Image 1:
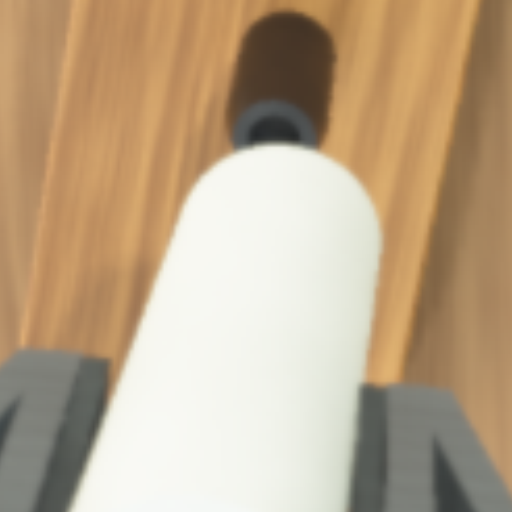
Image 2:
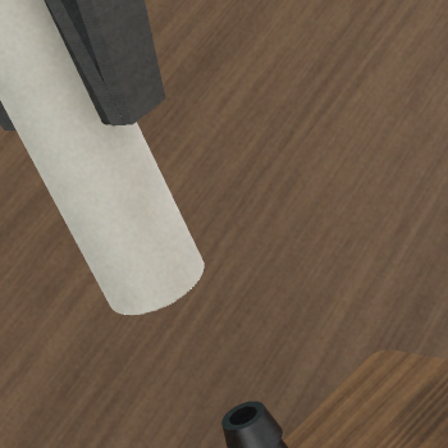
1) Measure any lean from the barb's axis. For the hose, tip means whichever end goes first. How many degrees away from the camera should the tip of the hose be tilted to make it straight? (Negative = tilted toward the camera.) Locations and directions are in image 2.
-3°
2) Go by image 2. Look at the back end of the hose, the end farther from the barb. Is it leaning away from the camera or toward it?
Toward it
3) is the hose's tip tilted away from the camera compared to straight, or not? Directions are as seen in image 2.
yes
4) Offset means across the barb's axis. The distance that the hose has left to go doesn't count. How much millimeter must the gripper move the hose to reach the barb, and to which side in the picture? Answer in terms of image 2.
2.9 mm to the right
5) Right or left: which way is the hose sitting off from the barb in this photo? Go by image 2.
left
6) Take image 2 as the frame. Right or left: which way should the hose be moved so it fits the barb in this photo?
right
